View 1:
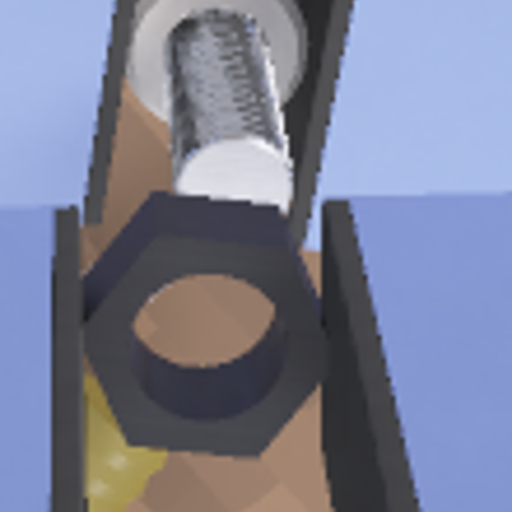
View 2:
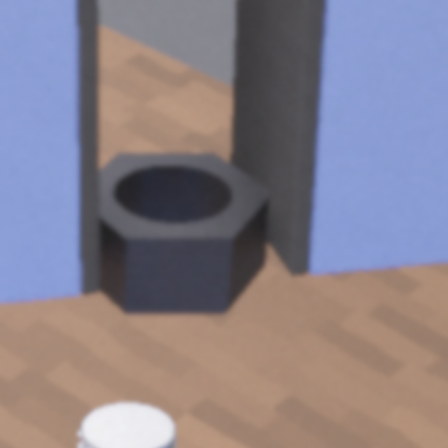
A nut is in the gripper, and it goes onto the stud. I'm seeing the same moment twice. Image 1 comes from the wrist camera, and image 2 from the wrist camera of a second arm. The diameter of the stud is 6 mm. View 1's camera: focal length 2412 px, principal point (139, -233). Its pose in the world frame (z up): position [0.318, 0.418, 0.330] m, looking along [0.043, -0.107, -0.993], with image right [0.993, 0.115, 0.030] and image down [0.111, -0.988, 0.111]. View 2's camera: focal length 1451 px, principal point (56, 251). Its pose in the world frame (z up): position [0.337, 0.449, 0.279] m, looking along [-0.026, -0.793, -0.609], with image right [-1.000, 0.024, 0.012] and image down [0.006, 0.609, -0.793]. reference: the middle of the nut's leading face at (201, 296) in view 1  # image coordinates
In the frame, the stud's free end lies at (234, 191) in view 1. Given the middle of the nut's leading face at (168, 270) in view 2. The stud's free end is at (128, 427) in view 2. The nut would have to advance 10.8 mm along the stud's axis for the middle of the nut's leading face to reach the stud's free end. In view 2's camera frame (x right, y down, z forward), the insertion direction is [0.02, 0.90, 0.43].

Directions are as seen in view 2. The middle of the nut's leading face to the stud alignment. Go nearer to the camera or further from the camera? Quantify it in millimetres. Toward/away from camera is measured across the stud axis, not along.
Further, 0.2 mm

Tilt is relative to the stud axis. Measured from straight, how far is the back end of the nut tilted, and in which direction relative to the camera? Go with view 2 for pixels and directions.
6°, toward the camera

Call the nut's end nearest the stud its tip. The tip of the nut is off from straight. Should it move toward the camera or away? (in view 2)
toward

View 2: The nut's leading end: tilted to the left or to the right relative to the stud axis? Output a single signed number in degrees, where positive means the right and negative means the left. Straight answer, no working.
-1

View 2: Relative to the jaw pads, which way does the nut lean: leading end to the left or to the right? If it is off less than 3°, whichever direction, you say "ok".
ok
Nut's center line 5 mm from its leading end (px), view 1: (207, 347)
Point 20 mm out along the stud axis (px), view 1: (267, 430)
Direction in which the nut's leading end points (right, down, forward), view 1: [-0.03, -0.21, 0.98]
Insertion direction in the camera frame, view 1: [-0.03, -0.32, 0.95]
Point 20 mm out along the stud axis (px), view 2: (129, 117)
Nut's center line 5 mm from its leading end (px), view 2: (172, 194)
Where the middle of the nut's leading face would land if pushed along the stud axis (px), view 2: (166, 430)
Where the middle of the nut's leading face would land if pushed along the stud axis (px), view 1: (189, 179)

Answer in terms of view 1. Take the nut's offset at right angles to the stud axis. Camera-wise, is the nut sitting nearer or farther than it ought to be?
nearer

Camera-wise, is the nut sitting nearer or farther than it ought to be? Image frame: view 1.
nearer
